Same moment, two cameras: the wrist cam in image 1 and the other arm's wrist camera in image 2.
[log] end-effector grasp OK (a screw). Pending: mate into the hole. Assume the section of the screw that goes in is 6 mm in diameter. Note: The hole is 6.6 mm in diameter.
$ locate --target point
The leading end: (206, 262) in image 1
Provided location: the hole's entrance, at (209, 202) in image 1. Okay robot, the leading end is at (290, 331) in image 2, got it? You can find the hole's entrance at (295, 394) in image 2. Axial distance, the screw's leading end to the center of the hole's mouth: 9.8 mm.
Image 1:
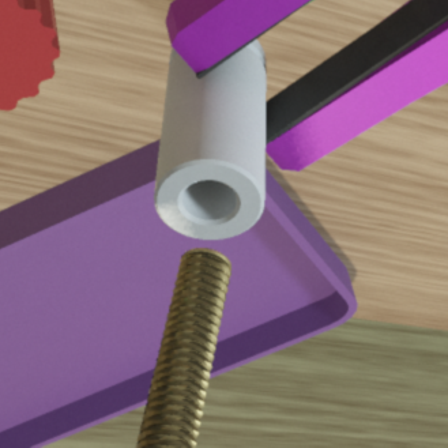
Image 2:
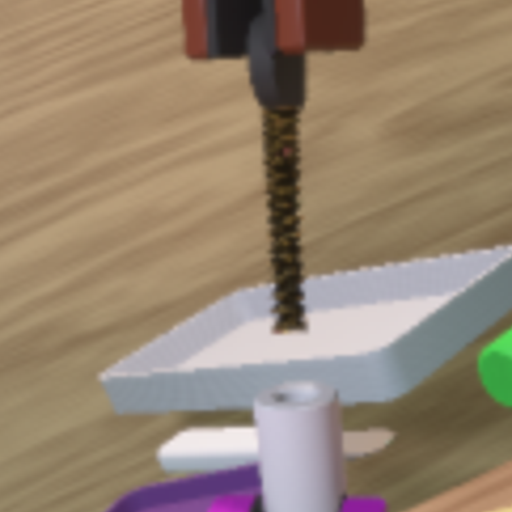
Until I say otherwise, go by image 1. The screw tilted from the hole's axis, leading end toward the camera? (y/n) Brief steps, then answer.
If it were straight, the screw would be seen about 46° from end-on
It's seen about 54° from end-on
Its back end leans 54 - 46 = 8° away from the camera, so its leading end points toward the camera
Final answer: Yes

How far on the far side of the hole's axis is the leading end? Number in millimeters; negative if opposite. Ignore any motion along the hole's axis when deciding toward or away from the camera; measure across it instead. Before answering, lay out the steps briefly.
Image 1: leading end at (206, 262), hole at (209, 202)
Image 2: leading end at (290, 331), hole at (295, 394)
Let g be the gap along the axis, d the offset away from image 1's camera, and s the offset to the right in image 1
s ≈ 0.1 mm
In image 1 it looks 6.6 mm out along the axis: 0.69 g + 0.72 d = 6.6
In image 2 it looks 9.3 mm out along the axis: 0.95 g + 0.25 d - 0.18 s = 9.3
Solving: g = 9.9 mm, d = -0.3 mm
Final answer: -0.3

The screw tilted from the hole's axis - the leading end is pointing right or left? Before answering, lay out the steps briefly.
Leading end at (206, 262)
20 mm back along its center line: (171, 420)
If it were straight, that would be at (197, 408)
The difference has a component of 25.8 px left
At about 10.0 px/mm, that's 25.8 / 10.0 = 2.6 mm
Its back end leans asin(2.6 / 20) = 7° that way, so its leading end points right
Final answer: Right

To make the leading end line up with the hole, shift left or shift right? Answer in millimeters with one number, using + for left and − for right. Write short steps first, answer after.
Leading end at (206, 262), hole at (209, 202)
Gap along the axis ≈ 9.8 mm
Pushed straight in, it lands at (210, 201)
Its miss has a component of 1.2 px right
Scale that way ≈ 8.47 px/mm
Offset = 1.2 / 8.47 = 0.1 mm
Final answer: +0.1
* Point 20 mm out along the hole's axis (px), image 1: (201, 333)
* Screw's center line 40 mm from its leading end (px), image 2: (278, 63)
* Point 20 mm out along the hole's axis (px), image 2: (284, 264)
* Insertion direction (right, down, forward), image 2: [0.03, 0.95, 0.32]
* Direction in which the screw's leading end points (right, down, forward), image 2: [0.04, 0.99, 0.14]
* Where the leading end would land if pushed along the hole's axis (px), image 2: (295, 394)
